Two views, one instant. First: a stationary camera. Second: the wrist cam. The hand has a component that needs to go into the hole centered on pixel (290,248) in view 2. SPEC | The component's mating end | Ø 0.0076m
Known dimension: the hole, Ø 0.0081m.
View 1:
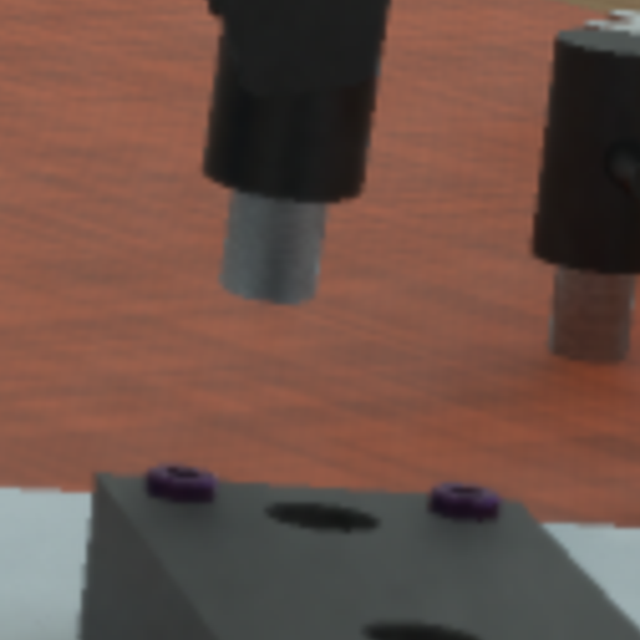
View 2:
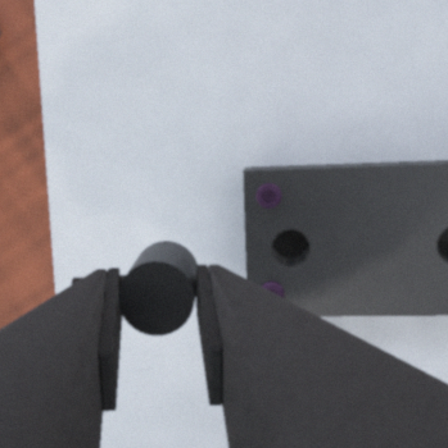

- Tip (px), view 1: (267, 290)
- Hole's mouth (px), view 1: (322, 517)
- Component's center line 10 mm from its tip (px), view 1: (284, 166)
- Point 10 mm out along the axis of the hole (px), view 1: (336, 386)
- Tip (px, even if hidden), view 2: (170, 263)
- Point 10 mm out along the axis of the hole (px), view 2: (291, 257)
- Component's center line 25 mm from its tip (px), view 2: (158, 292)
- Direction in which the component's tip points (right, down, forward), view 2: [0.05, -0.13, 0.99]
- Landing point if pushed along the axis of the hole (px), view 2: (178, 252)
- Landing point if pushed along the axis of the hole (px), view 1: (250, 438)

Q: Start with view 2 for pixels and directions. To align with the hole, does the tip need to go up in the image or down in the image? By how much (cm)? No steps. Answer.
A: Up, 0.16 cm

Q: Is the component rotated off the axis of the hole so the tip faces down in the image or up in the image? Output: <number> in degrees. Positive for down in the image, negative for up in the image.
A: 1

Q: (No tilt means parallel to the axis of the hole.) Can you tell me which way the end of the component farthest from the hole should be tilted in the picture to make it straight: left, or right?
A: Left

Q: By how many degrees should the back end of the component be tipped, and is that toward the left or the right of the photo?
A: 4°, toward the left.

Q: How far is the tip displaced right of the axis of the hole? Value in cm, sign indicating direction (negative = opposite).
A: -2.49

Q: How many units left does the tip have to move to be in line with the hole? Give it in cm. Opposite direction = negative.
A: -2.49
